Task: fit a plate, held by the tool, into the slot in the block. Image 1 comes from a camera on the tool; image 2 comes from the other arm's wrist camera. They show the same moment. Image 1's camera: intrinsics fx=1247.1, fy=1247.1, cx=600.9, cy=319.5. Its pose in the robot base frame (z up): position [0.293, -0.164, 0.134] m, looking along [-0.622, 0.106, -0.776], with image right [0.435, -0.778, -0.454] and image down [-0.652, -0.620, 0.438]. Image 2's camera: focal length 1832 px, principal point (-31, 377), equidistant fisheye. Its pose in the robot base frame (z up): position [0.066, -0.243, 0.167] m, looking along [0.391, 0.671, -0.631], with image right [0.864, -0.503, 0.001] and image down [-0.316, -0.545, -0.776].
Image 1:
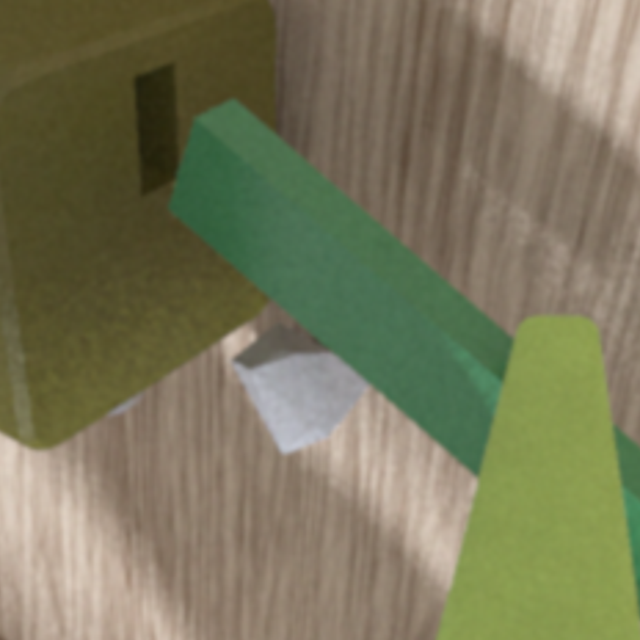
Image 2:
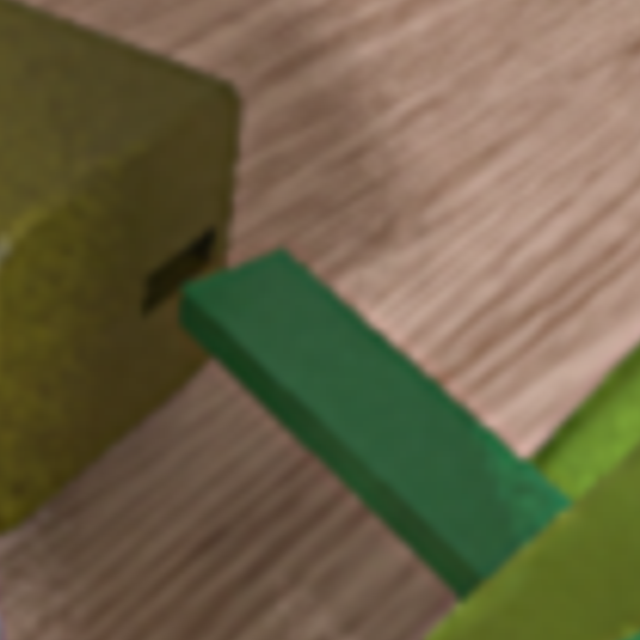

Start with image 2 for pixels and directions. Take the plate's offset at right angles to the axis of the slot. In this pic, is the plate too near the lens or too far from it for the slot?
Too near
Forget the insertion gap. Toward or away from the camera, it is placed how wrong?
Too much toward the camera
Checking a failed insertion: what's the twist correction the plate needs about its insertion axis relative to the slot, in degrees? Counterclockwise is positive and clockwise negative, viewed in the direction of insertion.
-3.9°
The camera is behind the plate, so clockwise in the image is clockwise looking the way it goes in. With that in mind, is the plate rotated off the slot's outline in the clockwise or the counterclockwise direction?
It's rotated off in the counterclockwise direction.
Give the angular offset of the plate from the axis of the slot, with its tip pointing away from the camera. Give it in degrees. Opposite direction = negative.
17.2
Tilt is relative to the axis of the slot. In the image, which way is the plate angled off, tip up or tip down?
Tip up
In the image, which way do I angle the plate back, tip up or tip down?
Tip down
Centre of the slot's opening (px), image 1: (157, 130)
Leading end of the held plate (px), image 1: (199, 154)
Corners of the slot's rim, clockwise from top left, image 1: (133, 76), (174, 61), (180, 178), (141, 197)
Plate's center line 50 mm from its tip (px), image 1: (507, 420)
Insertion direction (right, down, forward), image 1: [-0.88, -0.36, 0.31]
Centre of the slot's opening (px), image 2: (179, 271)
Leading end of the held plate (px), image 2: (230, 285)
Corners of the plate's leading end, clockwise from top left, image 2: (179, 285), (282, 245), (280, 284), (178, 325)
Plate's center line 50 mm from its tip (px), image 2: (479, 516)
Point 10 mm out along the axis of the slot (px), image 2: (242, 300)
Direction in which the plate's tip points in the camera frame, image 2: [-0.47, -0.55, 0.69]
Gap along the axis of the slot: 8.0 mm
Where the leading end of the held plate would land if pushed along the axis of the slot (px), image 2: (180, 261)
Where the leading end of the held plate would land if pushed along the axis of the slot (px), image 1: (149, 133)
